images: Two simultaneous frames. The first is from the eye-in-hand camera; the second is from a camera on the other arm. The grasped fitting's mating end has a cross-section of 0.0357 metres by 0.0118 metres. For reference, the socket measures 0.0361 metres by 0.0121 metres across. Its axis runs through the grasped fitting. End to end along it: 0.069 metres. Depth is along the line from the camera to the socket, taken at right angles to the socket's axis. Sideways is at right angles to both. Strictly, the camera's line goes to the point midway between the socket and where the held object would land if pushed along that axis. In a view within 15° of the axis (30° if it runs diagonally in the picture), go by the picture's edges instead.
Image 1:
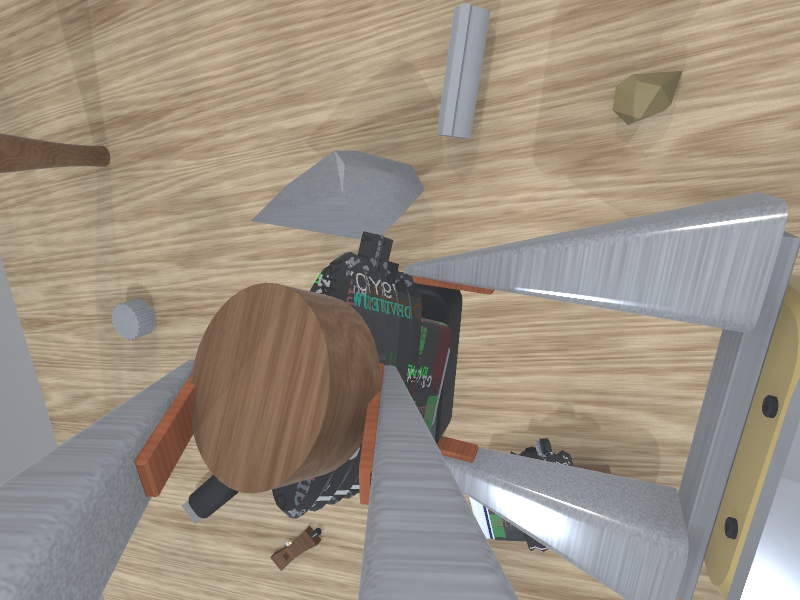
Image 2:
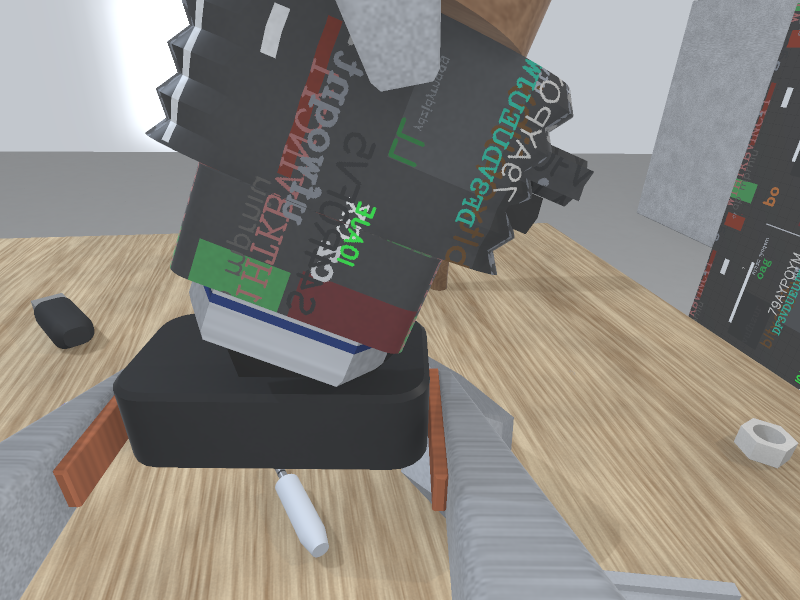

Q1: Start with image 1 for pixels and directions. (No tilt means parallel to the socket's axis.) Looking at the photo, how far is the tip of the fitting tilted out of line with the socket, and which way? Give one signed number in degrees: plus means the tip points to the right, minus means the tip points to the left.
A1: 19.9°
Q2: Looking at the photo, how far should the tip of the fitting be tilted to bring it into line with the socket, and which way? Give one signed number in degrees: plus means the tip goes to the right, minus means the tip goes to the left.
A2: -19.9°
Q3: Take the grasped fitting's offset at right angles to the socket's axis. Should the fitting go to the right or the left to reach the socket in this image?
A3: The left
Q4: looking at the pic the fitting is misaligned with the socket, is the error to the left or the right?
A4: to the right
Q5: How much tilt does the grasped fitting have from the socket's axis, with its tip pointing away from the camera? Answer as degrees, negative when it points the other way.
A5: +13.9
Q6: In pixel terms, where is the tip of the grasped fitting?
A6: (425, 381)
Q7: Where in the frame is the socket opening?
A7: (408, 357)
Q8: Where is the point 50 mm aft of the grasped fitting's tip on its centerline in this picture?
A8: (321, 383)
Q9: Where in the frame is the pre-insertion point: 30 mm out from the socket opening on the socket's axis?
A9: (366, 400)
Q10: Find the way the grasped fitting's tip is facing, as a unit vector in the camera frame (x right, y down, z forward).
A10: [0.47, 0.13, 0.87]
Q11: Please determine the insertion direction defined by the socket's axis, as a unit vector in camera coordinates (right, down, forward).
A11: [0.37, -0.27, 0.89]
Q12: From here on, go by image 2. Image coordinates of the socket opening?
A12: (309, 358)
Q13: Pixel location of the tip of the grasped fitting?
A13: (278, 349)
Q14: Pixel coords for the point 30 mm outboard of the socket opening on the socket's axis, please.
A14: (294, 200)
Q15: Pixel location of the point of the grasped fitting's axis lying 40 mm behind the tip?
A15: (365, 108)
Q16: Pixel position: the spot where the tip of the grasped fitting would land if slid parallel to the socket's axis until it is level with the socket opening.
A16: (283, 385)
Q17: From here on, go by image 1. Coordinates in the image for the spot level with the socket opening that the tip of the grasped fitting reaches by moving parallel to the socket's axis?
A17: (432, 371)
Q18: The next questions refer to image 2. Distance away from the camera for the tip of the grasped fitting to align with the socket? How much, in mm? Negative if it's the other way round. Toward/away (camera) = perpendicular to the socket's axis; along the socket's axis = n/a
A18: +7.3
